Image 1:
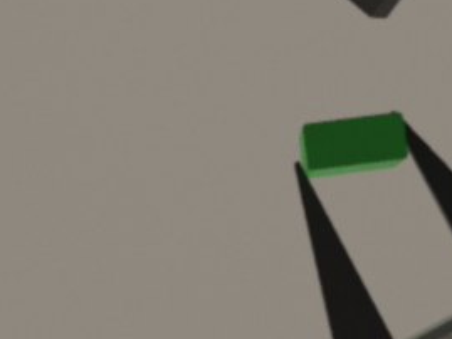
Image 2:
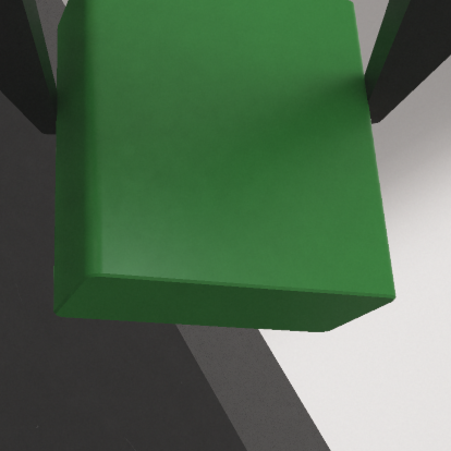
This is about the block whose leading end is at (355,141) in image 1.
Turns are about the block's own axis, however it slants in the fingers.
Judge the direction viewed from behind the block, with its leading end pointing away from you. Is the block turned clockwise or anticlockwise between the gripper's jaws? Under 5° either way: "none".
Anticlockwise
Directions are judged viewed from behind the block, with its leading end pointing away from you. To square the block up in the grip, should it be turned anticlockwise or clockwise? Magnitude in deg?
Clockwise, 20.4°
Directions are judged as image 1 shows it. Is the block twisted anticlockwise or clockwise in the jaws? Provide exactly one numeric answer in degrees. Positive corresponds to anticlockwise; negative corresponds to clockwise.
-20.4
